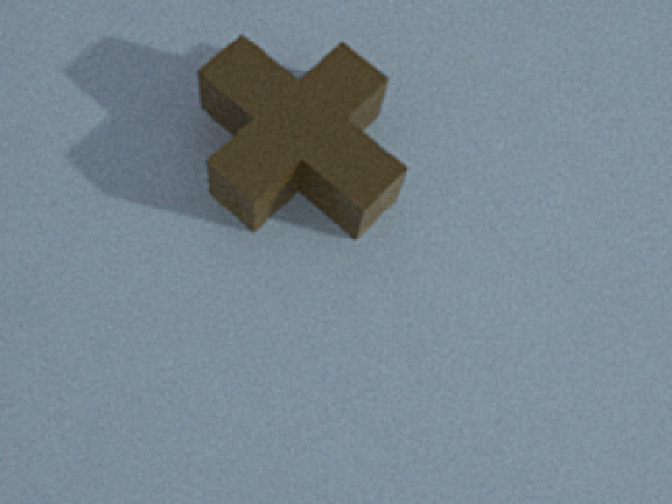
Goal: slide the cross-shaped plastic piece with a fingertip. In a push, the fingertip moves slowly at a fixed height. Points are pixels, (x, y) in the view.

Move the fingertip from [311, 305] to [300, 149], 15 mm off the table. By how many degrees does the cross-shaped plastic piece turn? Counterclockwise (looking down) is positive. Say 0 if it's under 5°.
0
